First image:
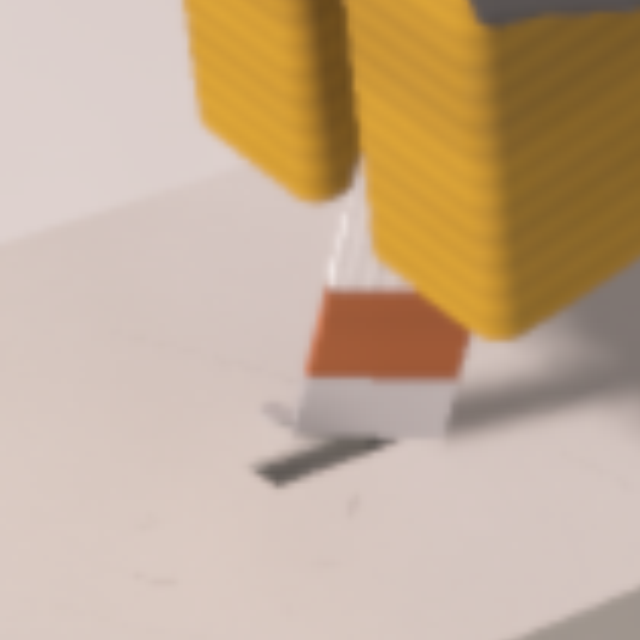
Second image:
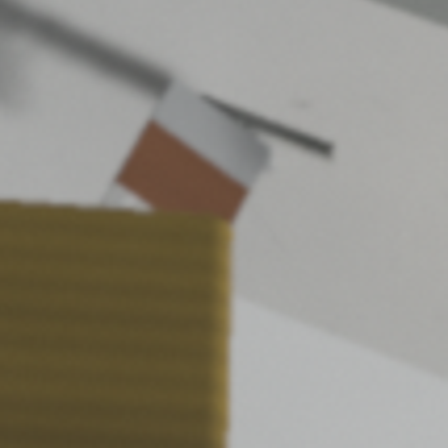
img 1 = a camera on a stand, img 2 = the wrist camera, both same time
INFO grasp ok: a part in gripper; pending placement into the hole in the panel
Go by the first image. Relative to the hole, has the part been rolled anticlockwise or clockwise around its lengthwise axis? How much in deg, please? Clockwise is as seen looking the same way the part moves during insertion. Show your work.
Across its leading end, its midline runs from (291, 431) to (440, 434)
Matched to the hole, that would run from (312, 453) to (419, 413)
So it's rolled about 29° clockwise
Final answer: 29° clockwise
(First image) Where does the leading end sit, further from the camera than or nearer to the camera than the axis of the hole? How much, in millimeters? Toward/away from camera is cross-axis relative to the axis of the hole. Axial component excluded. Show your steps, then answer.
The first image: leading end at (366, 433), hole at (326, 452)
The second image: leading end at (221, 115), hole at (265, 128)
Let g be the gap along the axis, d the offset away from the first image's camera, and s the offset to the right in the first image
s ≈ 1.9 mm
In the first image it looks 1.7 mm out along the axis: 0.85 g + 0.52 d = 1.7
In the second image it looks -3.3 mm across the axis (right is positive): -0.64 d - 0.77 s = -3.3
Solving: g = 0.2 mm, d = 2.9 mm
Final answer: 2.9 mm further
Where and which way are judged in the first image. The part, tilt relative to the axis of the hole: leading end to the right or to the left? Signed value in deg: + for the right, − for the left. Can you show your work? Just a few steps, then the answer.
Leading end at (366, 433)
10 mm back along its center line: (404, 287)
If it were straight, that would be at (406, 287)
The difference has a component of 1.1 px to the left
At about 18.04 px/mm, that's 1.1 / 18.04 = 0.1 mm
Its back end leans asin(0.1 / 10) = 1° that way, so its leading end points to the right
Final answer: 1
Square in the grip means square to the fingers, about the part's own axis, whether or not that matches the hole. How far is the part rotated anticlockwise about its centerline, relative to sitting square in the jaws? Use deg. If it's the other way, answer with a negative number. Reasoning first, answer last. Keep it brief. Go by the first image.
Across its leading end, its midline runs from (291, 431) to (440, 434)
Square in the fingers, that would run from (307, 450) to (423, 416)
So it's rolled about 24° clockwise
Final answer: -24
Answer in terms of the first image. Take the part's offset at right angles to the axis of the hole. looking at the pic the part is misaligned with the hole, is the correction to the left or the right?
to the left
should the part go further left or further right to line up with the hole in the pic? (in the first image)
further left
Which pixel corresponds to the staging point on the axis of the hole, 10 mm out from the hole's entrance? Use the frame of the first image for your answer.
(366, 306)
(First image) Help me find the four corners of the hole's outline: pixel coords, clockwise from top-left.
(253, 466), (374, 421), (399, 438), (277, 484)
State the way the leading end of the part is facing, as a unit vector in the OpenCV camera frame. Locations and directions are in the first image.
[-0.09, 0.83, 0.54]
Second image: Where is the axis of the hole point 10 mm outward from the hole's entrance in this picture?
(209, 232)
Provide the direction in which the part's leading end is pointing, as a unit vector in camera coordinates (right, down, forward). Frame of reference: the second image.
[0.39, -0.82, 0.43]
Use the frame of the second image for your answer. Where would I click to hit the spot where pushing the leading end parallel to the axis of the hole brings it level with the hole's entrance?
(222, 113)
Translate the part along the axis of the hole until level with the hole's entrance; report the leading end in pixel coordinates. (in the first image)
(365, 435)
